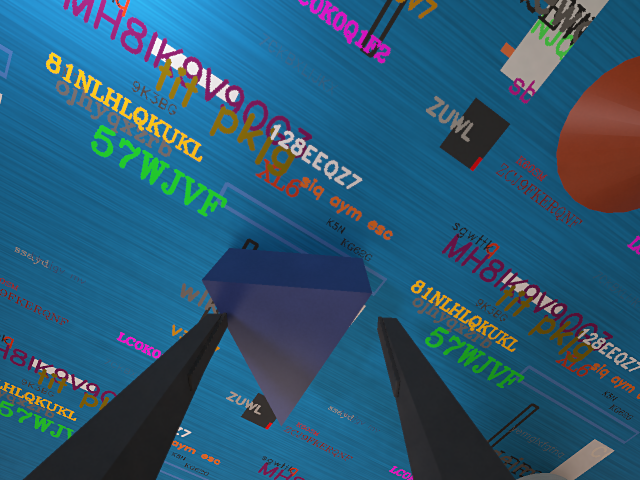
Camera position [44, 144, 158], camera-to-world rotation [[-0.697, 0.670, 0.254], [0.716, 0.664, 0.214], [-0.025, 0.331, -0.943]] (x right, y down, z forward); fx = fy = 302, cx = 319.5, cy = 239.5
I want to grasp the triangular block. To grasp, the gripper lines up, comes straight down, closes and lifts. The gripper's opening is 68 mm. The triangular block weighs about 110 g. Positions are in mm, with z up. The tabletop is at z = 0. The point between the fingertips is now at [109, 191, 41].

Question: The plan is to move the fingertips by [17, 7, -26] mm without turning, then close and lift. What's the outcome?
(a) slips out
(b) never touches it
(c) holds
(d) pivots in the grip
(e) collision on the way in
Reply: c

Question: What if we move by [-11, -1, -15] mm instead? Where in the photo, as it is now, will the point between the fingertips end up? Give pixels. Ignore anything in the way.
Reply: [319, 288]

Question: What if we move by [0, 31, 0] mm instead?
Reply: [350, 360]
